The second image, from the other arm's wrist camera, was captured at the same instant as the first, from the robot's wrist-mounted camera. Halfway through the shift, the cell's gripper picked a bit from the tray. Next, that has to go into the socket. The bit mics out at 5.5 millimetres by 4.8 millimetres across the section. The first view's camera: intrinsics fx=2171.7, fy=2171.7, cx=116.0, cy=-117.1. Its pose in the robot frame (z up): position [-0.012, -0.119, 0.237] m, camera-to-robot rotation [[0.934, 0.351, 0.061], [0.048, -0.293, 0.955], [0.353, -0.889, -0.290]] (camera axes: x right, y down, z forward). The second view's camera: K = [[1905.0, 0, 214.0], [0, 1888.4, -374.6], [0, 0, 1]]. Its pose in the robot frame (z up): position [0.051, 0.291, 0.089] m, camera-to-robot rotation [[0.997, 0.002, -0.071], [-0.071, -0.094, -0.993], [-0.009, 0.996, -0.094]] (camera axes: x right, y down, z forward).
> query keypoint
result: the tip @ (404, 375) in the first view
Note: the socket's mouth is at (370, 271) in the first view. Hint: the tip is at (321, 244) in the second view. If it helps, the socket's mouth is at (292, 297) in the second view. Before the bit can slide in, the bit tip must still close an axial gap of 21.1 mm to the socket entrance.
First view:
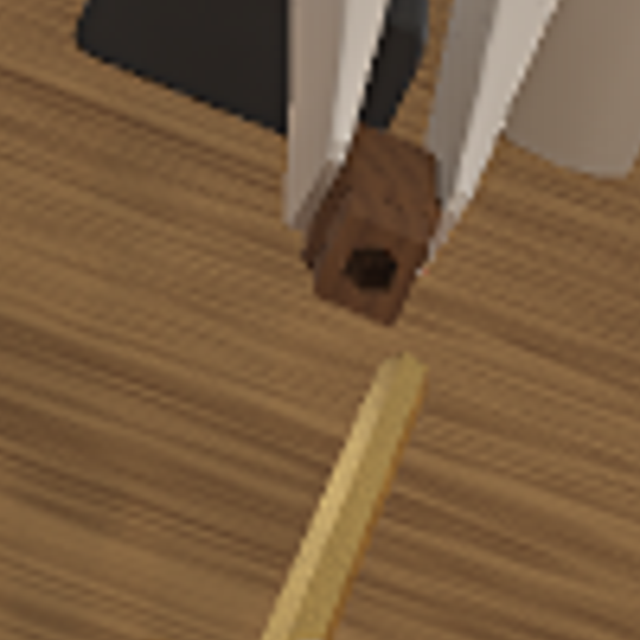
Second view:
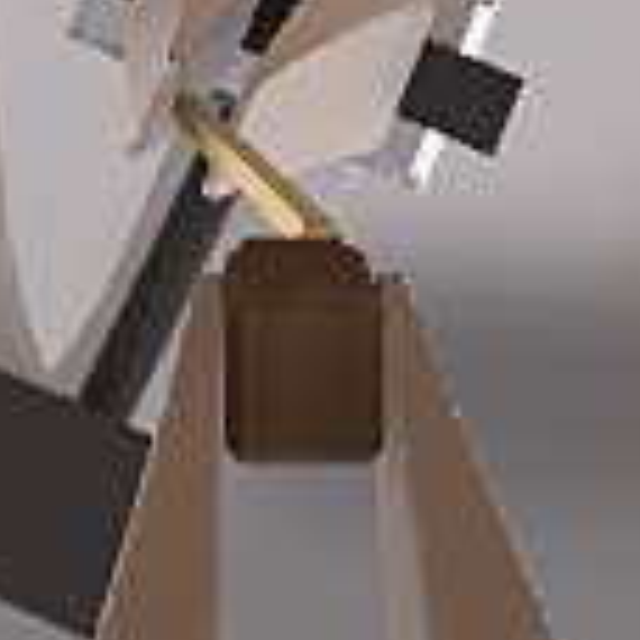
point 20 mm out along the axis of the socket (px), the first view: (368, 357)
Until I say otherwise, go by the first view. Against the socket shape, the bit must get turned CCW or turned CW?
CW
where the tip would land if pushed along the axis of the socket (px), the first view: (403, 283)
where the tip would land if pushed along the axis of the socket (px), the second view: (334, 299)
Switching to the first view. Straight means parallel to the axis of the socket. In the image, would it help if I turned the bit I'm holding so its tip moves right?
No
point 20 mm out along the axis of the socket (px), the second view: (284, 245)
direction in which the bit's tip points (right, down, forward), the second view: [0.19, -0.08, -0.98]
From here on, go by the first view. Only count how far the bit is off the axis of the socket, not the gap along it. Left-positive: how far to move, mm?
4 mm
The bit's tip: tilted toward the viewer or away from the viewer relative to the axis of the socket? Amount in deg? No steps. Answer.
4° away
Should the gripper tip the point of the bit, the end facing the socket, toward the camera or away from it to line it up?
Toward the camera
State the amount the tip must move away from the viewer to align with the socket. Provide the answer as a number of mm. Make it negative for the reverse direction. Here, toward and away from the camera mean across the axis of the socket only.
-1
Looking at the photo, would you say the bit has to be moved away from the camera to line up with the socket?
No
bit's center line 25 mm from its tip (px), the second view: (270, 193)
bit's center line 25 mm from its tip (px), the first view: (359, 486)
